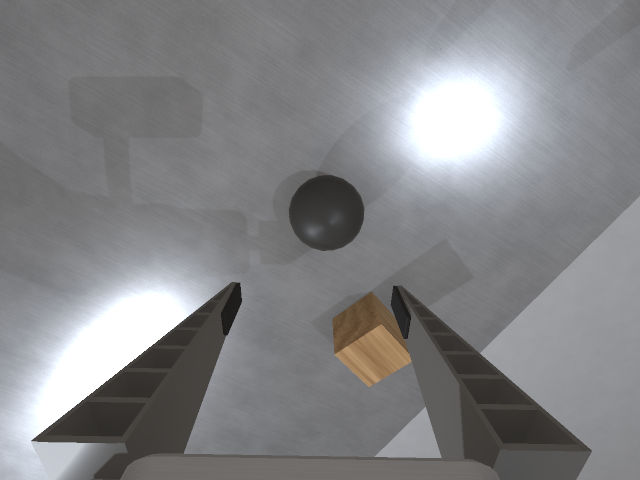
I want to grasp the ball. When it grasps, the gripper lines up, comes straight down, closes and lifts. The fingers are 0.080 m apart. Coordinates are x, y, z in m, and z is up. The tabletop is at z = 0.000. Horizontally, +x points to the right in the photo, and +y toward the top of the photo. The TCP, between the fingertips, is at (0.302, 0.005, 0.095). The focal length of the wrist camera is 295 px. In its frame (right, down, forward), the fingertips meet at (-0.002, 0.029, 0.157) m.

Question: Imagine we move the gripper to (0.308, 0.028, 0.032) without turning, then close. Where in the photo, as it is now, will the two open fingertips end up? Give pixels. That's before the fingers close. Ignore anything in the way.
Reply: (269, 214) and (383, 217)

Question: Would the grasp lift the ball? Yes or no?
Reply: Yes
